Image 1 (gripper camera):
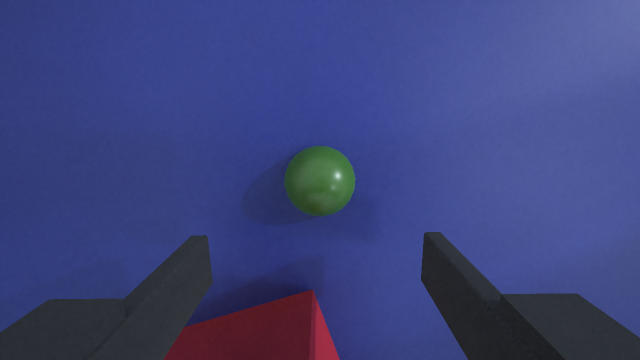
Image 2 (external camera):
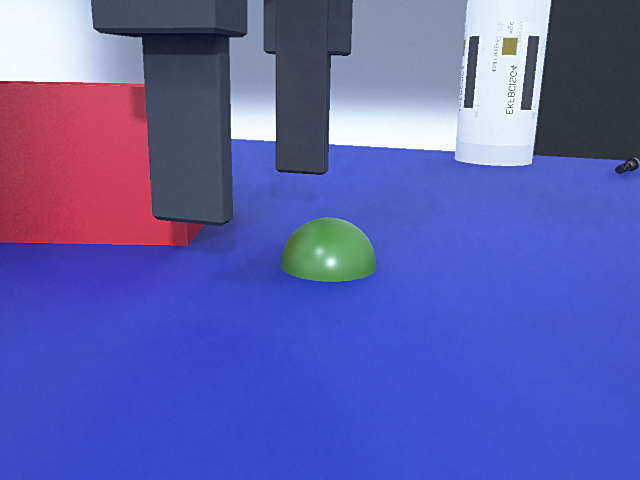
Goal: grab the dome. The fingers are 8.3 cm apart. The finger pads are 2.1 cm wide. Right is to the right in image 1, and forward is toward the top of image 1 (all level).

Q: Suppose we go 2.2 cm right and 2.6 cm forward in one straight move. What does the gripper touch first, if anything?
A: Nothing
